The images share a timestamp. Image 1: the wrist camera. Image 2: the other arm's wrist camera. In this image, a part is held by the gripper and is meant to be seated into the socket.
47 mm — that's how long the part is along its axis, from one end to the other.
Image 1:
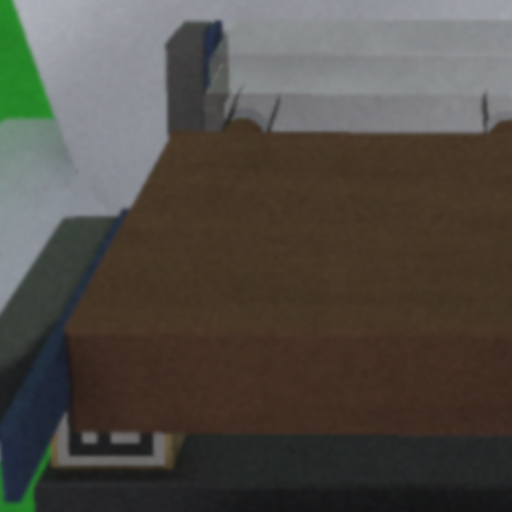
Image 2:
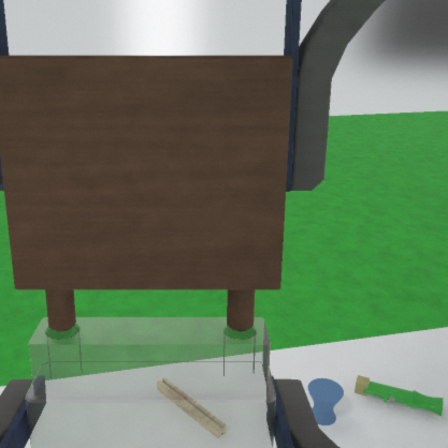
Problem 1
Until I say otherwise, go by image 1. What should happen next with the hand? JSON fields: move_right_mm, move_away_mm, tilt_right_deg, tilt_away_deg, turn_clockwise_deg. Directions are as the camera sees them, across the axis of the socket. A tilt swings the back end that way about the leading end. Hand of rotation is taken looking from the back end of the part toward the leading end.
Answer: {"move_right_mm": 0.0, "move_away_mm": 0.0, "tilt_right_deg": 0, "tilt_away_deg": 0, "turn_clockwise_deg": 0}
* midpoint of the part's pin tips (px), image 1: (376, 135)
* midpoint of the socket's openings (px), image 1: (376, 132)
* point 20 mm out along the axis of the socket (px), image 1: (365, 213)
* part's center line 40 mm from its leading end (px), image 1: (349, 330)
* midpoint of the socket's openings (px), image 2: (151, 330)
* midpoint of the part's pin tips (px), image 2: (151, 326)
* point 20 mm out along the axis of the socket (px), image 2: (148, 226)
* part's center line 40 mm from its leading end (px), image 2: (145, 103)
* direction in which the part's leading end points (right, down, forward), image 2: [0.00, 0.95, 0.30]
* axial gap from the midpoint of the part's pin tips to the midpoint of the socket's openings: 0.8 mm
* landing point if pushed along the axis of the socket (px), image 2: (151, 330)
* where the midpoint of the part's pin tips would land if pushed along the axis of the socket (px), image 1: (376, 132)
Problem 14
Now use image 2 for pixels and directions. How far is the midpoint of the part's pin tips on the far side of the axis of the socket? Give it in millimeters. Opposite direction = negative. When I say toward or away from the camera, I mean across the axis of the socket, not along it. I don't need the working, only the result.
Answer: 0.0
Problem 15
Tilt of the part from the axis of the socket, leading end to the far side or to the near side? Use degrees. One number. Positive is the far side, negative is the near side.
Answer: 0
